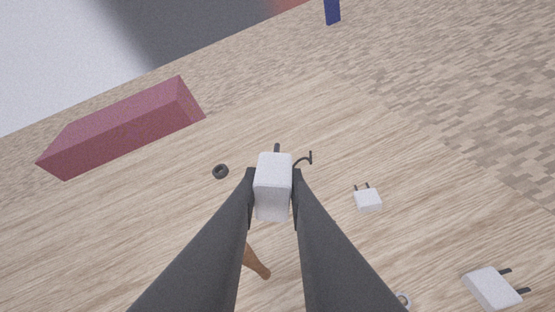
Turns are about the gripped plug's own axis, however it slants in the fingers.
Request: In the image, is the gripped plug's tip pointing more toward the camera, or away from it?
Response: away
